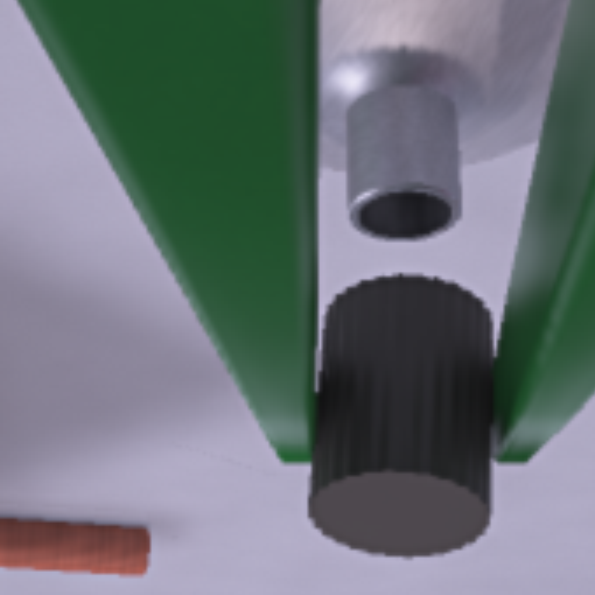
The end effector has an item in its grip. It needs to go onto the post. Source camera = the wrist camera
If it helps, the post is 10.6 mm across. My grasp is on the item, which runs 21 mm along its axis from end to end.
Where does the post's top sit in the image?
(405, 215)
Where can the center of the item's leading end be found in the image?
(408, 324)
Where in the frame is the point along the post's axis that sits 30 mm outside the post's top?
(416, 523)
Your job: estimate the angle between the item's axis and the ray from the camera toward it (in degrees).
55
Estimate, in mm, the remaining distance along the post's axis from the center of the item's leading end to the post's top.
8 mm
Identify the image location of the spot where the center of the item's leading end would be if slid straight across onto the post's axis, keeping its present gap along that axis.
(407, 288)
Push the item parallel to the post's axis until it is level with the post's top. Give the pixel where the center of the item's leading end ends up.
(405, 254)
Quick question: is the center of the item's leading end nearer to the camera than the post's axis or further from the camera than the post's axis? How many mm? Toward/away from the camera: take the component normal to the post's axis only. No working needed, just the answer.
8 mm further
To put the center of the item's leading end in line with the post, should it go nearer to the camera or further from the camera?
nearer
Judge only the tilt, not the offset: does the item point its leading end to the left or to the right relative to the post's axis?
right
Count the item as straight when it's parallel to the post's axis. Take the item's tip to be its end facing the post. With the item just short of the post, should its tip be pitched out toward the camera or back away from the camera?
Out toward the camera
